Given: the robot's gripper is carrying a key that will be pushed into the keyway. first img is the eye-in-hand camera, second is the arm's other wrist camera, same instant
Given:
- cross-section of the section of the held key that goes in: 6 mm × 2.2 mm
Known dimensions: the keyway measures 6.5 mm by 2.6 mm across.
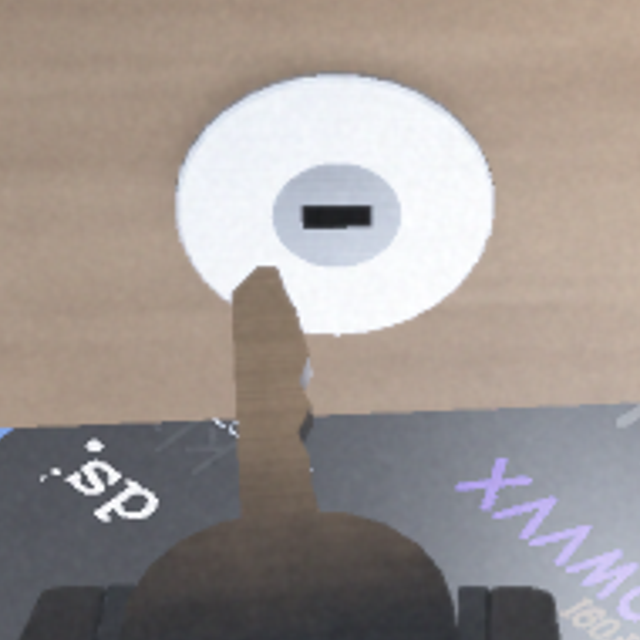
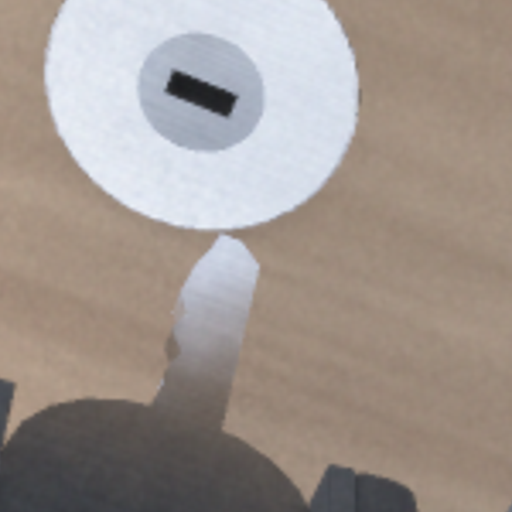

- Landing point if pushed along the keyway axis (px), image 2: (246, 170)
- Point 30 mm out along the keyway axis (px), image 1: (359, 444)
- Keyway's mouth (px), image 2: (201, 93)
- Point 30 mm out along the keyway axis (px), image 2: (151, 249)
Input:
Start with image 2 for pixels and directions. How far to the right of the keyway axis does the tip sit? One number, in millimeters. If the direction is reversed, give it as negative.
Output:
6
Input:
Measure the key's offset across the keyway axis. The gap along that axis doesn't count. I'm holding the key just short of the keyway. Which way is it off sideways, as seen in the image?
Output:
Right.
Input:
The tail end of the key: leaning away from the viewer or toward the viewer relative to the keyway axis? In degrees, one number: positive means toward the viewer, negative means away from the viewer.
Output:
0
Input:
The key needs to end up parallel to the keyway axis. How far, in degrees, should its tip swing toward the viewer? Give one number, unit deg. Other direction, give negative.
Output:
0
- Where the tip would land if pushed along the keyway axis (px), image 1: (262, 167)
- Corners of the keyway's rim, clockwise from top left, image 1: (301, 205), (372, 204), (372, 227), (302, 228)
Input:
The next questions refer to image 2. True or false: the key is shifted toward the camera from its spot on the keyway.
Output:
False
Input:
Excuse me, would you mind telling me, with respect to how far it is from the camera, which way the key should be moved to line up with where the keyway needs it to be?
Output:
Nearer the camera
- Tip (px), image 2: (227, 247)
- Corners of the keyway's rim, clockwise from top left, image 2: (173, 68), (238, 95), (228, 118), (164, 92)
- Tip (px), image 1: (267, 276)
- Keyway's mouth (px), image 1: (337, 216)
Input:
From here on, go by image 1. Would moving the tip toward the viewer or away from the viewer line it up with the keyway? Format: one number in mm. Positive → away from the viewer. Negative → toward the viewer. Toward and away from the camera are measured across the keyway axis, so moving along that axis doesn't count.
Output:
6
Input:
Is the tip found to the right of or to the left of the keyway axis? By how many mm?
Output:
Left, 6 mm
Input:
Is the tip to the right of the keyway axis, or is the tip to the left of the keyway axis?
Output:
Left
